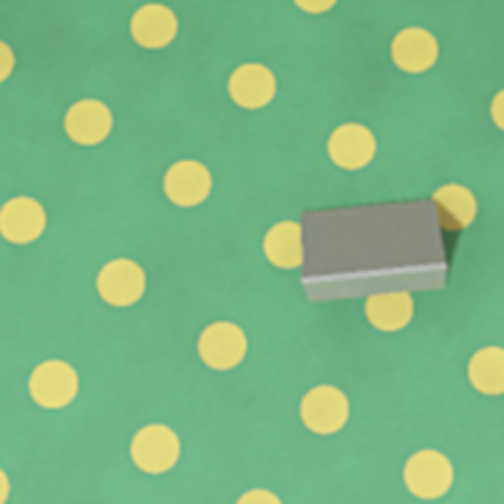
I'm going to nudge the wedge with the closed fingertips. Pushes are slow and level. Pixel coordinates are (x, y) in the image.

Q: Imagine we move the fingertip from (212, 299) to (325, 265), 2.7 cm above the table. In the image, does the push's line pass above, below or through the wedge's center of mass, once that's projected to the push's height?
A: Through it

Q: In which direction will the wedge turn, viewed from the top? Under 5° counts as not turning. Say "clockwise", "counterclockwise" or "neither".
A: neither
